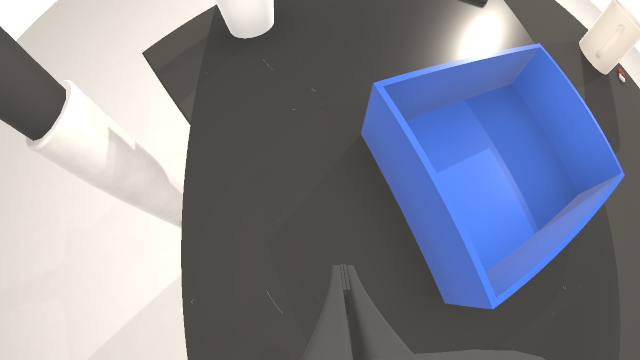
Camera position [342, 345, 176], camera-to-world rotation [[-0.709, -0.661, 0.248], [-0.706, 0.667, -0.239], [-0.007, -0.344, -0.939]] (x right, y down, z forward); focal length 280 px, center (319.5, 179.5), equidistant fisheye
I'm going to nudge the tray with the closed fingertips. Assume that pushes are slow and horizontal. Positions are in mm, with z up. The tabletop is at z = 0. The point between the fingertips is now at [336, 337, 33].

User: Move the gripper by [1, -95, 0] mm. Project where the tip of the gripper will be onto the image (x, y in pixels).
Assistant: [447, 152]

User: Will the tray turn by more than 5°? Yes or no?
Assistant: Yes

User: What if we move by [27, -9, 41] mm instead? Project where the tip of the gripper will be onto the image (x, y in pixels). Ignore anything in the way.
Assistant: [314, 206]

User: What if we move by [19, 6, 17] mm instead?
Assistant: [304, 256]
